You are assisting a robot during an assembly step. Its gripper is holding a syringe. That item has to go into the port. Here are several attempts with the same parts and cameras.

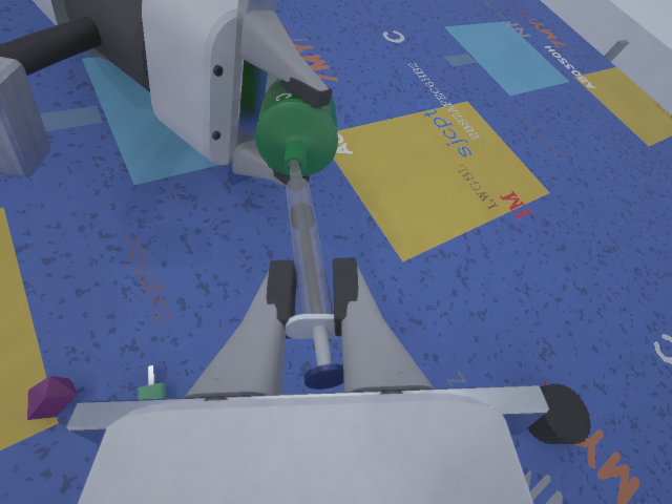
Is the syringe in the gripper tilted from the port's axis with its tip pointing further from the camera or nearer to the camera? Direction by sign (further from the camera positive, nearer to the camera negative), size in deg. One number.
1
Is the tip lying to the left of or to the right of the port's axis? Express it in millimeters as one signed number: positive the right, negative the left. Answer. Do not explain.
-0.4

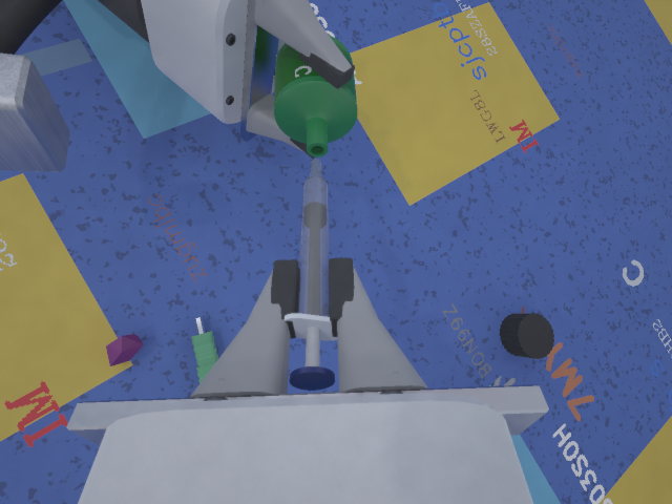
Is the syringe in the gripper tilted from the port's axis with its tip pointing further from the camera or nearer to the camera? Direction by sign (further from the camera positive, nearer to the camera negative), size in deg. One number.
19
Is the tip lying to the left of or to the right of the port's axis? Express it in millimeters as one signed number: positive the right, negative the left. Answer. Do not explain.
-0.7

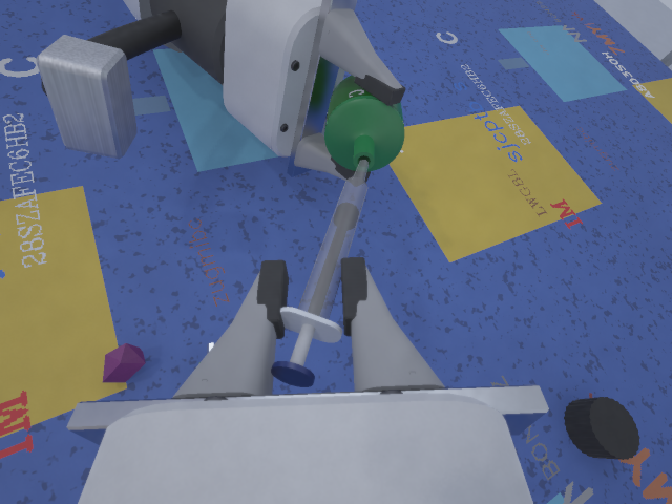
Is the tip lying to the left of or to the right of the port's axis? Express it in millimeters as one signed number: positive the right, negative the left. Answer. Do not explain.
0.1

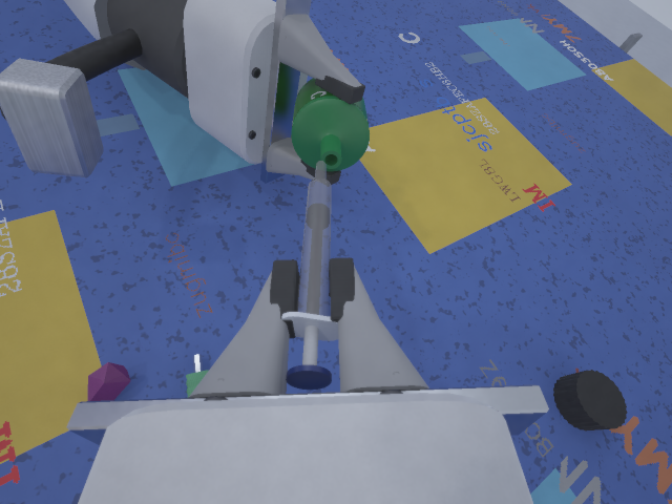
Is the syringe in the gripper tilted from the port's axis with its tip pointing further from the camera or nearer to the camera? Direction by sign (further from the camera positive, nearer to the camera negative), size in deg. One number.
0
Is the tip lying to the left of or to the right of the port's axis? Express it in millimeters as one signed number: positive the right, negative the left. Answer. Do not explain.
-4.6

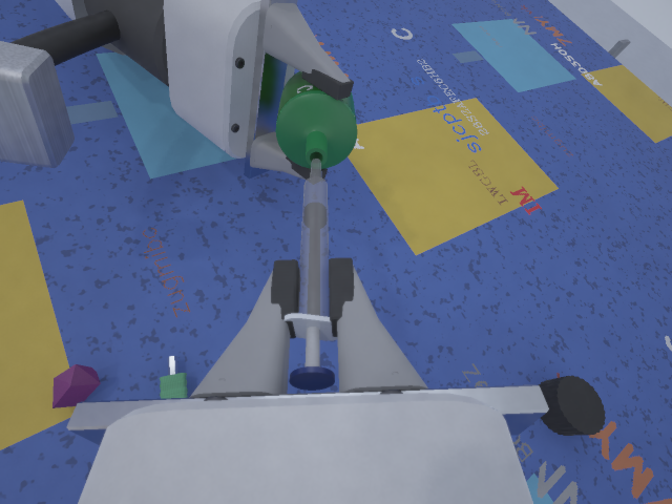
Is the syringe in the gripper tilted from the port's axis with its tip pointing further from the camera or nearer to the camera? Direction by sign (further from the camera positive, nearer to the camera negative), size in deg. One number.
0
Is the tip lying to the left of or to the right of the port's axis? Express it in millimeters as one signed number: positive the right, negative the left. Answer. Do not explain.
0.0

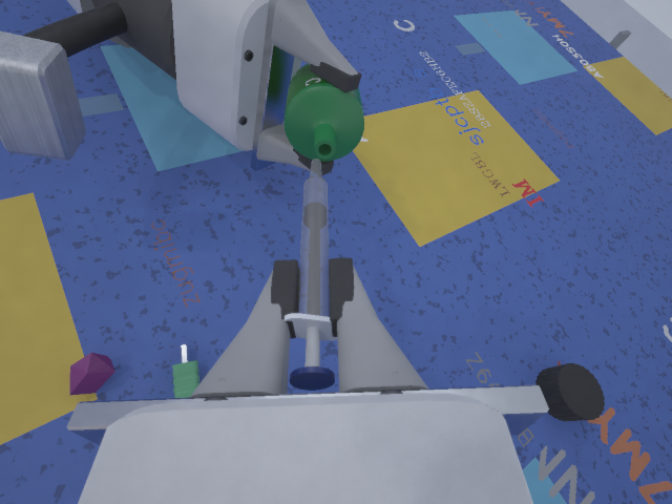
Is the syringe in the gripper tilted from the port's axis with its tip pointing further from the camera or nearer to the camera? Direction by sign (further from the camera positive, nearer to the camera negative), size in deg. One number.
1
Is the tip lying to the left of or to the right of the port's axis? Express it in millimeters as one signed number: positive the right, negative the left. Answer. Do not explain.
-4.0

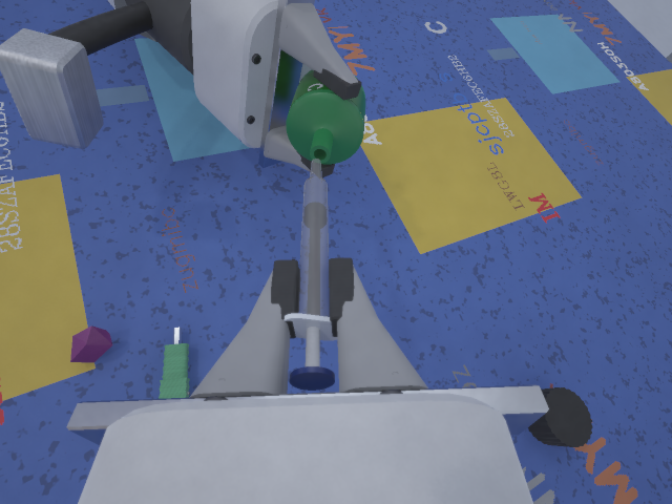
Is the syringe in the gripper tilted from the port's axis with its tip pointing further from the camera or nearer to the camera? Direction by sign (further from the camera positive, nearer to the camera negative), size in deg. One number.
3
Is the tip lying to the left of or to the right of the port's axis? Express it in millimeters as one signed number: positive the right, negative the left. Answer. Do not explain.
-1.0

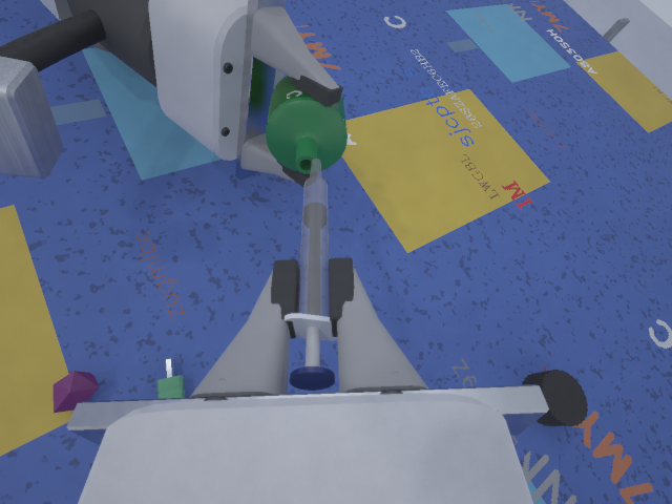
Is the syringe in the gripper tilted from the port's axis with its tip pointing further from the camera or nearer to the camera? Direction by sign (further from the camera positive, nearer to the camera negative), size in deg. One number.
3
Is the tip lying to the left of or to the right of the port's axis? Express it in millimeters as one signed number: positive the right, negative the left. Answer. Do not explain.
4.5
